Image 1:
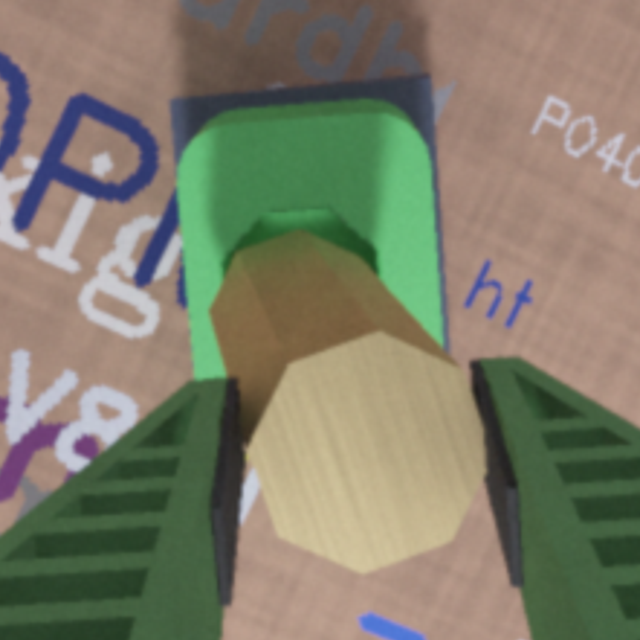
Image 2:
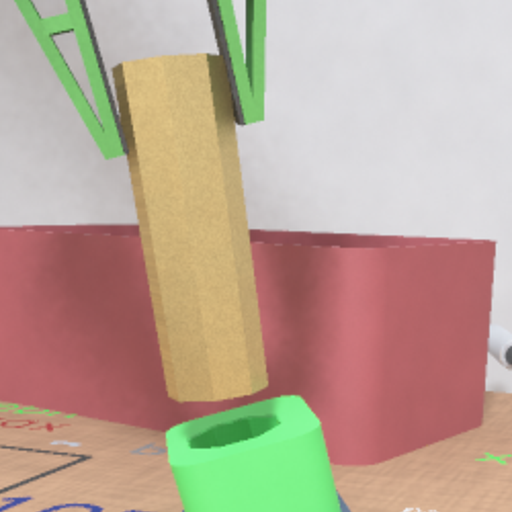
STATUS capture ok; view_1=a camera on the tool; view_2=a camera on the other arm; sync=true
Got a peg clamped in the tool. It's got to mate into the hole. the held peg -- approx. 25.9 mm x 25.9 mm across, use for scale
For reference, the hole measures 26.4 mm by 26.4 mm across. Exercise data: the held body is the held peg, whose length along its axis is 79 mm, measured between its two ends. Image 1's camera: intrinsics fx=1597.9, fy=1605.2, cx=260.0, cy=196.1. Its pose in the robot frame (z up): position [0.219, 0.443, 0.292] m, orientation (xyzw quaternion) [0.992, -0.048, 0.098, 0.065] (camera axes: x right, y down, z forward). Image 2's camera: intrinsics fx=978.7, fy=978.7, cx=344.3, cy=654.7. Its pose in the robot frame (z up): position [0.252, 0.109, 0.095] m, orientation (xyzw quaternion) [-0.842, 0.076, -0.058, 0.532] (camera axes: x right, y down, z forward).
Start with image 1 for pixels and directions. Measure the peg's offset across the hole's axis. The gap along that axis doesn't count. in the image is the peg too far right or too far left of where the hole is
too far left

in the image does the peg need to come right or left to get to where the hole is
right

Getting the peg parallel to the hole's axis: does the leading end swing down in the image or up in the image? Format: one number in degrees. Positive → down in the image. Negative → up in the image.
-1

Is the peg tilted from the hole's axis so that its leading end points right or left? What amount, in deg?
Left, 7°

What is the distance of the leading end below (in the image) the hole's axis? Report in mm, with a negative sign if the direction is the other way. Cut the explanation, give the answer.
1.8

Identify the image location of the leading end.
[294, 315]

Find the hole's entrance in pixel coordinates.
[301, 288]

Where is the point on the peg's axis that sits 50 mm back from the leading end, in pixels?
[336, 390]

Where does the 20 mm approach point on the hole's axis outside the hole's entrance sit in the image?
[300, 314]

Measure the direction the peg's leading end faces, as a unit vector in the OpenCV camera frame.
[-0.09, -0.12, 0.99]

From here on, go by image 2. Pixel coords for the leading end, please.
[218, 390]

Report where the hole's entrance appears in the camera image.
[233, 431]

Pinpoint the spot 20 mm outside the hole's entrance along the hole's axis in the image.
[214, 361]

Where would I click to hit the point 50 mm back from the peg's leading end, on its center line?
[188, 193]

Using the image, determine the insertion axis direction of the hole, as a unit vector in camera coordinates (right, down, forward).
[0.22, 0.86, 0.46]

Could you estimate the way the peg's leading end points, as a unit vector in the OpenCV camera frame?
[0.10, 0.89, 0.44]

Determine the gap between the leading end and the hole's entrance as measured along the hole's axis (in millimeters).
12.3 mm

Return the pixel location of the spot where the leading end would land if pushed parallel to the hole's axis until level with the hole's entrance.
[230, 433]

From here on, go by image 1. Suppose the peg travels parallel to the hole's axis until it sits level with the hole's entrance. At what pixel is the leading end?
[295, 299]
